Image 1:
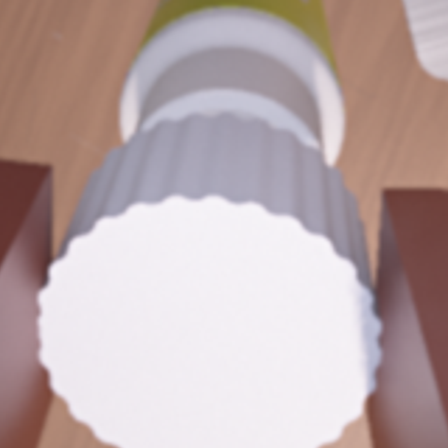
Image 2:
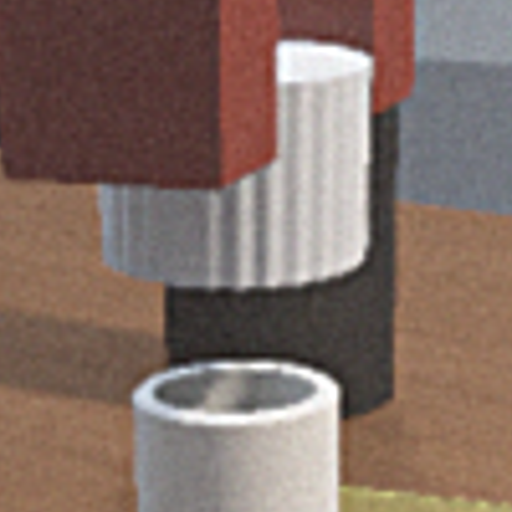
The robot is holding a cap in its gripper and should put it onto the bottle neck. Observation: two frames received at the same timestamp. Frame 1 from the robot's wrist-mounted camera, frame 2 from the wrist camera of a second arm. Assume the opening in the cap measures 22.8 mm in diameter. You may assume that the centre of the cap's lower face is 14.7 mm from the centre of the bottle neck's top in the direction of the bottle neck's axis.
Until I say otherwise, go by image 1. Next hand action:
It's lined up and straight, so push it straight on.
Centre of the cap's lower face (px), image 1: (220, 243)
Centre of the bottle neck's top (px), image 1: (225, 186)
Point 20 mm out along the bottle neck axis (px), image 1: (218, 266)
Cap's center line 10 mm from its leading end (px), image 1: (214, 292)
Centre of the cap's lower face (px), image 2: (233, 254)
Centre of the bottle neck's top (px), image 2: (235, 389)
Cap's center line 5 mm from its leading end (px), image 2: (233, 206)
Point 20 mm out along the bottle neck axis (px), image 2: (232, 202)
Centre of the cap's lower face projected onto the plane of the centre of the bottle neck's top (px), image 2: (235, 390)
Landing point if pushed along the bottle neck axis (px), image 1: (225, 186)
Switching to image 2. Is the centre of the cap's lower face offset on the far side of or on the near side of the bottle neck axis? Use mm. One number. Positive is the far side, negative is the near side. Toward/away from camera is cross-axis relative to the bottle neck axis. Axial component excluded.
-0.1
